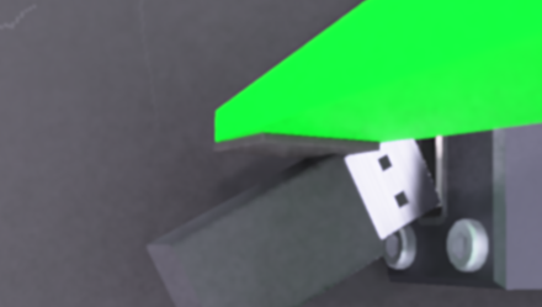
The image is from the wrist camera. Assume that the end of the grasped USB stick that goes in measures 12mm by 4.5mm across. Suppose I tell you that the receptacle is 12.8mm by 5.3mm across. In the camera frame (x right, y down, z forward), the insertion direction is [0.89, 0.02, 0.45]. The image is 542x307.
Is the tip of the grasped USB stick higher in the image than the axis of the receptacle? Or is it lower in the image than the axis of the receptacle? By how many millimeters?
Higher, 1.0 mm

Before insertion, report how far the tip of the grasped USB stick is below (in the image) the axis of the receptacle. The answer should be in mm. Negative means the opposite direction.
-1.0

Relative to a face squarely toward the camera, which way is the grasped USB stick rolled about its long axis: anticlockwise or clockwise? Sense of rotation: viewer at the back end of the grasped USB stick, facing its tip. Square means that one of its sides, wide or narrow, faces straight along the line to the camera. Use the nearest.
Clockwise

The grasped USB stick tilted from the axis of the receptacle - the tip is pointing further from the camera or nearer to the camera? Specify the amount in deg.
Further, 3°

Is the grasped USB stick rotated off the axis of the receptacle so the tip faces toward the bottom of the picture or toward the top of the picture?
Up

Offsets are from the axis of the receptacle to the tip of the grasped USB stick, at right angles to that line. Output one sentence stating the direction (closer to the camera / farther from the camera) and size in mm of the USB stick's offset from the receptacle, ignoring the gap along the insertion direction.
The USB stick is 2.3 mm closer to the camera.

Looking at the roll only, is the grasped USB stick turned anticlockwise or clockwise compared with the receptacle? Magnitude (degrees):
0°

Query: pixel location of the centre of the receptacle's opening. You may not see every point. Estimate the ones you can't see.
[431, 171]

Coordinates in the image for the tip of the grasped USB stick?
[416, 163]

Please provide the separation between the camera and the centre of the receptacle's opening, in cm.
13.9 cm

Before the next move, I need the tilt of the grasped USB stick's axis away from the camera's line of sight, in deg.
59°

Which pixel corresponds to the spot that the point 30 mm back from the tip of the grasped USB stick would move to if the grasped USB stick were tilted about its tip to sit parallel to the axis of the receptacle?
[206, 153]

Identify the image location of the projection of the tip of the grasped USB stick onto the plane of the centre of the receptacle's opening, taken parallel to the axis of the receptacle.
[440, 164]
